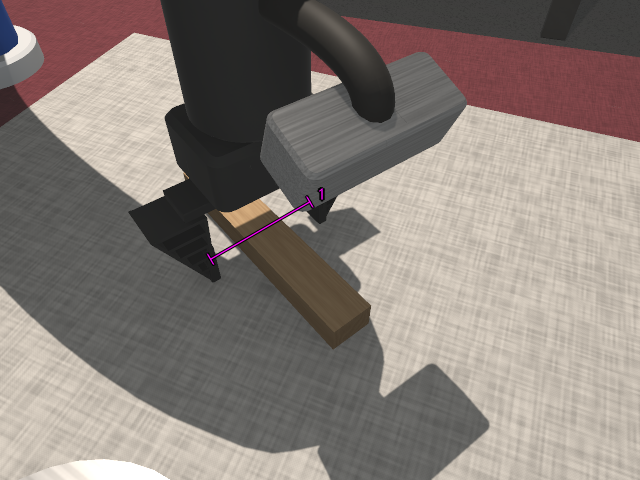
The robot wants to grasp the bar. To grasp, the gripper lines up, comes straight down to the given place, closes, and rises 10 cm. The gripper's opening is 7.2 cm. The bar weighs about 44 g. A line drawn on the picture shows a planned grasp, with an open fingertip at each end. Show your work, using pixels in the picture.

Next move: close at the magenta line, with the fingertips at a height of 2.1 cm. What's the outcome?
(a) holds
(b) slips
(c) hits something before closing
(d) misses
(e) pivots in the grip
Open fingertips: (210, 259) and (309, 201)
Way in: clear.
Between the pads: nothing. They close 0.3 cm short of it.
Answer: d
